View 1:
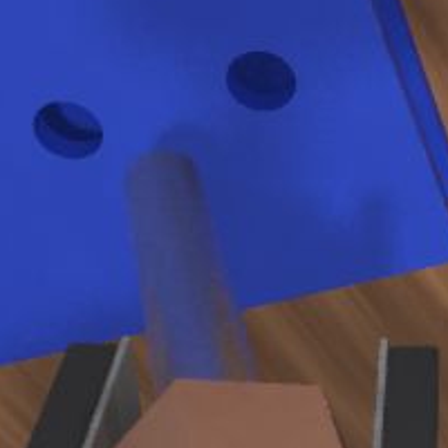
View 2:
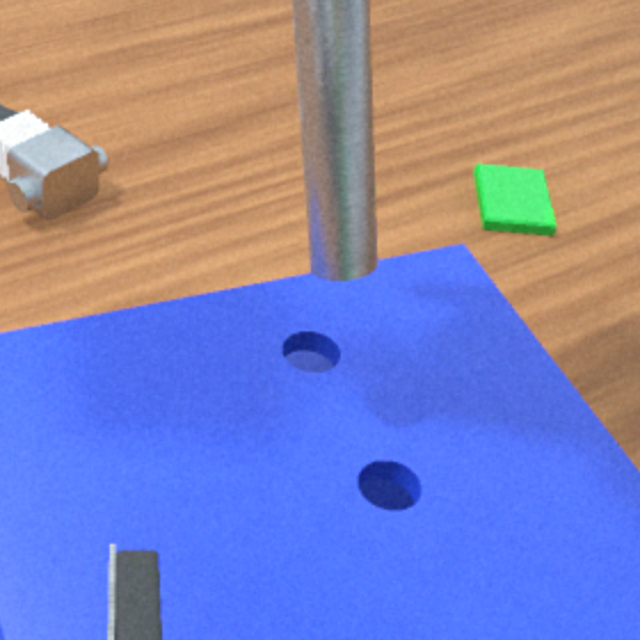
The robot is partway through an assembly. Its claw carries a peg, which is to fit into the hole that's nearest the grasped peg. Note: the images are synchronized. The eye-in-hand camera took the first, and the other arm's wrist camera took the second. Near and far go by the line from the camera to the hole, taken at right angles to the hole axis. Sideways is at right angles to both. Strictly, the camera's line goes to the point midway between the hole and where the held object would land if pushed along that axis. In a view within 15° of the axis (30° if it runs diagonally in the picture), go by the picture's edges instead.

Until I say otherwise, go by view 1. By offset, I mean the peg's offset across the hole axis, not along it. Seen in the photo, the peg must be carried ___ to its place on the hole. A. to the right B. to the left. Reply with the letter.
A

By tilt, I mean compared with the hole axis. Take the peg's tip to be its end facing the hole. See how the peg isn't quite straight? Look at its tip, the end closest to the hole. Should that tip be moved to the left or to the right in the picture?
Right

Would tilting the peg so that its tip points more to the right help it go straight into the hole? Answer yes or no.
yes

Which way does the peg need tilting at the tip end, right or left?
Right

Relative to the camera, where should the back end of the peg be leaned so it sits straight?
Away from the camera

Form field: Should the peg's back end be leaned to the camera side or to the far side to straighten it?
The back end should be leaned 15.0° to the far side.
